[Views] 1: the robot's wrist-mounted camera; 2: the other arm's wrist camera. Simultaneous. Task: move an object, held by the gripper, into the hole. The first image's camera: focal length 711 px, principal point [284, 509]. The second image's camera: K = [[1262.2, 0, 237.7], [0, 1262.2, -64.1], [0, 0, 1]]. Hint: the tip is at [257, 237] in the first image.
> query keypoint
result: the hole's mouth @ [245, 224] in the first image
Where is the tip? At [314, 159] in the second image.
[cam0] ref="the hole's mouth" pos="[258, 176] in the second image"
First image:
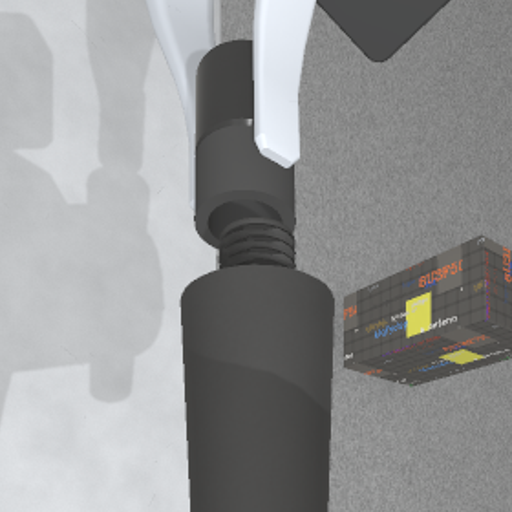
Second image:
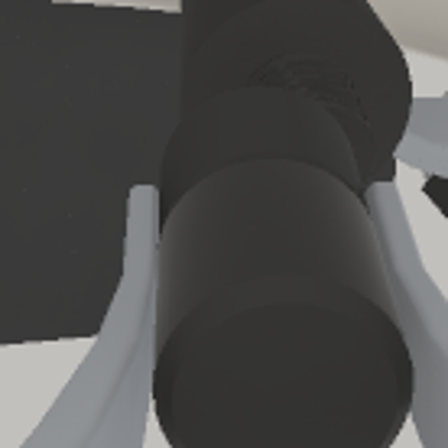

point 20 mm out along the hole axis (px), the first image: [246, 306]
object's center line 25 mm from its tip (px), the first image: [258, 351]
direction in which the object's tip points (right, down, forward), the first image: [-0.02, -0.98, 0.19]
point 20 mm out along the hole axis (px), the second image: [249, 102]
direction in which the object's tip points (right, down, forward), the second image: [0.10, 0.32, -0.94]
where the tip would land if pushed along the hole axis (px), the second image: [321, 194]
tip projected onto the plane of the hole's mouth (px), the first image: [256, 202]
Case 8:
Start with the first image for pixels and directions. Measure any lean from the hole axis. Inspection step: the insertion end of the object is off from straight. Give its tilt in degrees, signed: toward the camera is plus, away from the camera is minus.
4°
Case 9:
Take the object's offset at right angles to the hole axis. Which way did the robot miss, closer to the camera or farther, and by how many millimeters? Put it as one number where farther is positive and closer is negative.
-7.3 mm
